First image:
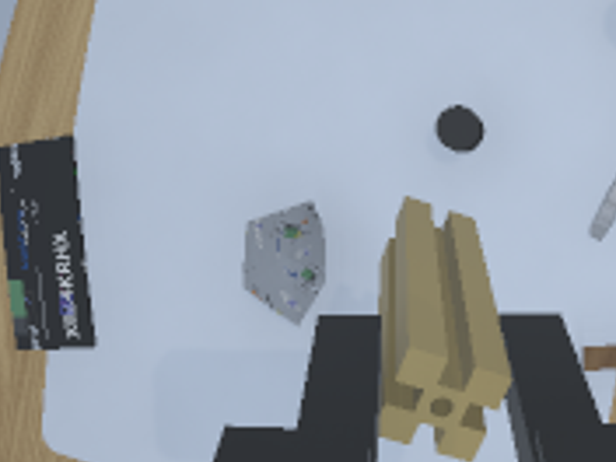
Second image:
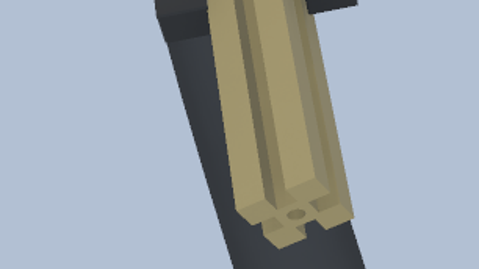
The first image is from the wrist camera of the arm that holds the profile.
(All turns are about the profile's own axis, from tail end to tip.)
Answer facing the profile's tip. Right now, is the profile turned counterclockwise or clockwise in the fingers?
counterclockwise

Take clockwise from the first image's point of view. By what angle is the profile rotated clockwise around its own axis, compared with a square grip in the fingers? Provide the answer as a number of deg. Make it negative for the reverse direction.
+19.7

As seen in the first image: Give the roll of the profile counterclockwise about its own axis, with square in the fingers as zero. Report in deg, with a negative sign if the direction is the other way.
-19.7

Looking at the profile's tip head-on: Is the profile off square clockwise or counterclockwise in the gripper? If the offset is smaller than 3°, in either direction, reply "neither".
counterclockwise
